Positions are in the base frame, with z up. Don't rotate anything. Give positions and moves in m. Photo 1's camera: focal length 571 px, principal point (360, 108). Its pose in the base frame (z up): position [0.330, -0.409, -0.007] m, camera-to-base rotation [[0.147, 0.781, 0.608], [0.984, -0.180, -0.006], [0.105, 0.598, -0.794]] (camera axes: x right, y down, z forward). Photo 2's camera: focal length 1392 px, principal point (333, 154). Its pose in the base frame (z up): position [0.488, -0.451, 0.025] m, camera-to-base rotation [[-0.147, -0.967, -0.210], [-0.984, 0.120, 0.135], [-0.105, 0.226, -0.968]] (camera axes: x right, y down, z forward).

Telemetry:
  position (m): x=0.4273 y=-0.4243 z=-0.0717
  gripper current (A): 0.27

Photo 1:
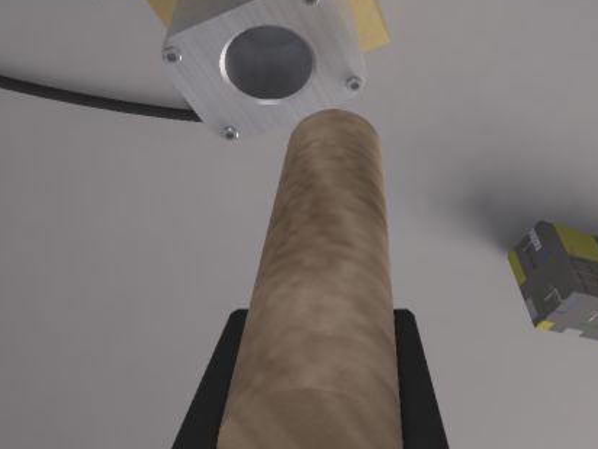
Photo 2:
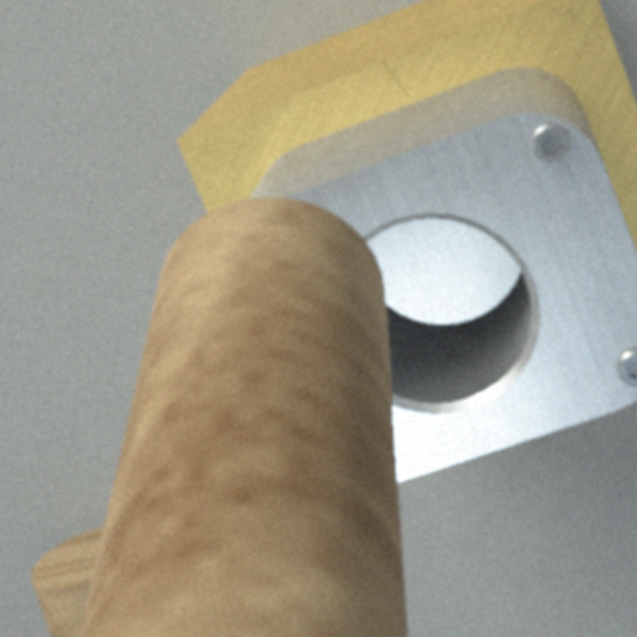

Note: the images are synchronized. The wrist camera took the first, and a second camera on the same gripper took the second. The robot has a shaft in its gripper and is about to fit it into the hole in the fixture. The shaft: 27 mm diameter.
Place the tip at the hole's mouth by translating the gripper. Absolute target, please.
x=0.4130 y=-0.4406 z=-0.1004
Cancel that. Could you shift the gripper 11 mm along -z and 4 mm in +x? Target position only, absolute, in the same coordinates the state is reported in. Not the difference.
x=0.4313 y=-0.4243 z=-0.0827
